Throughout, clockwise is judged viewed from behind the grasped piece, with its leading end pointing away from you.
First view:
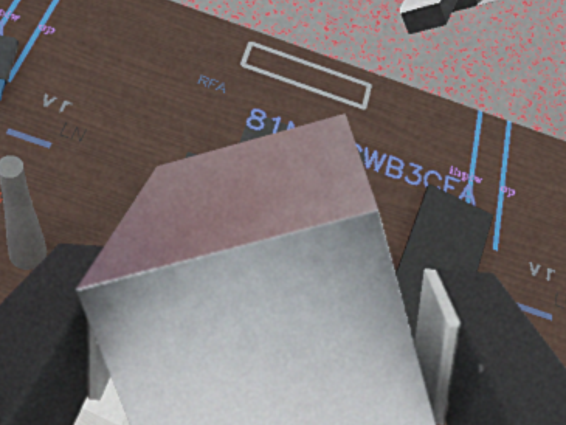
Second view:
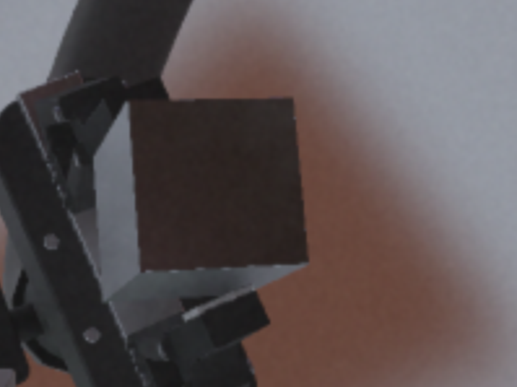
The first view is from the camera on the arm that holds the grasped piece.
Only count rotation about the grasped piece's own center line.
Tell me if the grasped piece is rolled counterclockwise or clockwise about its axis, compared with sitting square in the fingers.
Counterclockwise
